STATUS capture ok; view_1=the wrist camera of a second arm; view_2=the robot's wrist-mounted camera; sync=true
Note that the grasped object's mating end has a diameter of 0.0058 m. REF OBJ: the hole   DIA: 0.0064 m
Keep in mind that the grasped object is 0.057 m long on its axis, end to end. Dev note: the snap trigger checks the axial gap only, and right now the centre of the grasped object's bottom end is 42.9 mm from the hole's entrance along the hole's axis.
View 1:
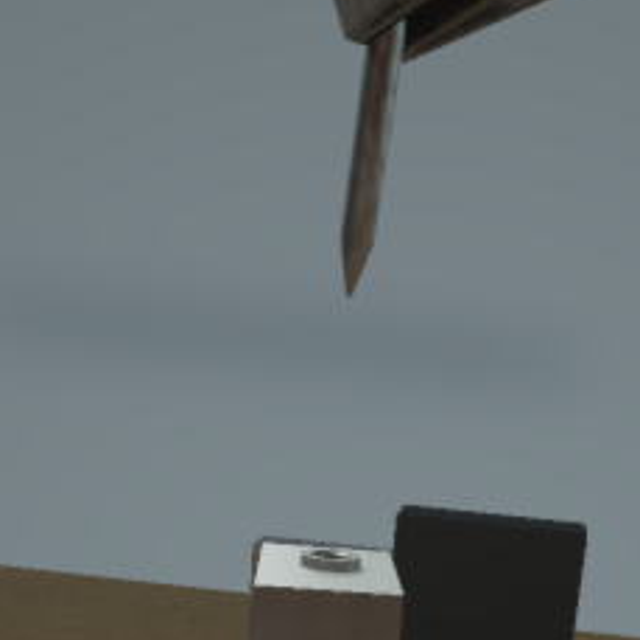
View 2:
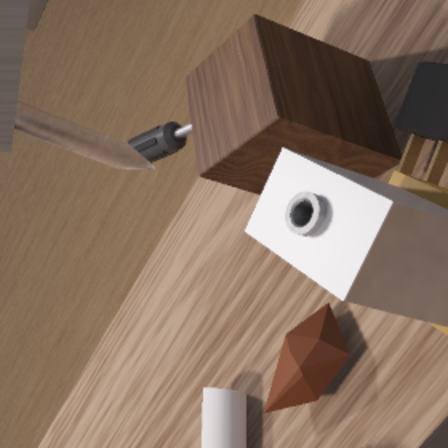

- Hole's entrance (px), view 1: (330, 554)
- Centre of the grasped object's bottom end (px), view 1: (348, 297)
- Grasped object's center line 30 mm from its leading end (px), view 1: (377, 96)
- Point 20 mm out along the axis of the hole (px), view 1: (338, 439)
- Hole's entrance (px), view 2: (301, 212)
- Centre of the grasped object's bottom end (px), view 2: (153, 168)
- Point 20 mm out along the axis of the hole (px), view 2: (235, 192)
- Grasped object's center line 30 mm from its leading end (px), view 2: (40, 124)
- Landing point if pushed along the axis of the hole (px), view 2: (301, 212)
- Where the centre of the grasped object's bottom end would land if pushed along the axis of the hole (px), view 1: (330, 554)

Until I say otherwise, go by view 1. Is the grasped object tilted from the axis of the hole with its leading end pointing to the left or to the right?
Left

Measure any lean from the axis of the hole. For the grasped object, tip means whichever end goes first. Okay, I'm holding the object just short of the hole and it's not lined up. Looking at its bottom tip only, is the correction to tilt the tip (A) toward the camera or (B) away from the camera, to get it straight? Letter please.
A

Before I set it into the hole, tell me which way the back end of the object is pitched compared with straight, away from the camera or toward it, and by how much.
Toward the camera by 3°
